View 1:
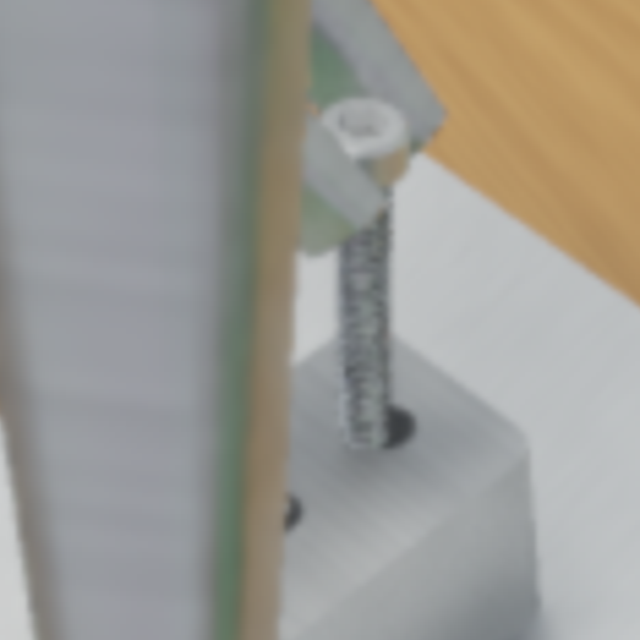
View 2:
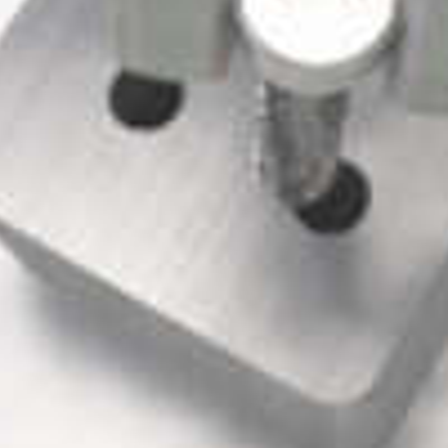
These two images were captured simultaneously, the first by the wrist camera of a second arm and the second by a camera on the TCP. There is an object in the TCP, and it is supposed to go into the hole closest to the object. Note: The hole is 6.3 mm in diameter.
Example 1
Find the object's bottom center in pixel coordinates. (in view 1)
[365, 432]

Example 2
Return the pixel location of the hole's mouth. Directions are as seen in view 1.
[388, 426]

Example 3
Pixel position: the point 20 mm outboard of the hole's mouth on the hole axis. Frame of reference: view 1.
[371, 302]

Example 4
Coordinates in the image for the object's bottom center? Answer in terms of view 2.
[295, 169]

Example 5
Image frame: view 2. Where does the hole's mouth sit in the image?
[330, 196]

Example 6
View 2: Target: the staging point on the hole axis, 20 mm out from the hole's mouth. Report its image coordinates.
[306, 113]

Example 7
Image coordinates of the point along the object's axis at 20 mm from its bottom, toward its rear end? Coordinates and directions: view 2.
[304, 98]

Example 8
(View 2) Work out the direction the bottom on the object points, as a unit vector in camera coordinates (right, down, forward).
[-0.07, 0.32, 0.95]

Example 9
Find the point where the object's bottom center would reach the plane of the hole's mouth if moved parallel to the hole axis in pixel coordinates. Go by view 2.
[296, 174]

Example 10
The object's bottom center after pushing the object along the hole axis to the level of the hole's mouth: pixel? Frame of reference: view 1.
[366, 441]

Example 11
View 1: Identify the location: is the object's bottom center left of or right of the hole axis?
Left

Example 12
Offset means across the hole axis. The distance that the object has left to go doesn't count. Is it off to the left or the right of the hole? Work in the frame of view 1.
left

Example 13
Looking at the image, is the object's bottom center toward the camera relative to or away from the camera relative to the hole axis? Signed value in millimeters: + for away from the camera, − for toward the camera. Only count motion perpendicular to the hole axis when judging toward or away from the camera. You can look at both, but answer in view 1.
-1.8

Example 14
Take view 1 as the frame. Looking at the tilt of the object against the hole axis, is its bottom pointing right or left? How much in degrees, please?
Left, 6°

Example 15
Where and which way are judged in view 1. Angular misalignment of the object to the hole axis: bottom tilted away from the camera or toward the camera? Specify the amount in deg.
Toward, 6°

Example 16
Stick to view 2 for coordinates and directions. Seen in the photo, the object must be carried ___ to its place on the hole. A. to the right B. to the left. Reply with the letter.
A
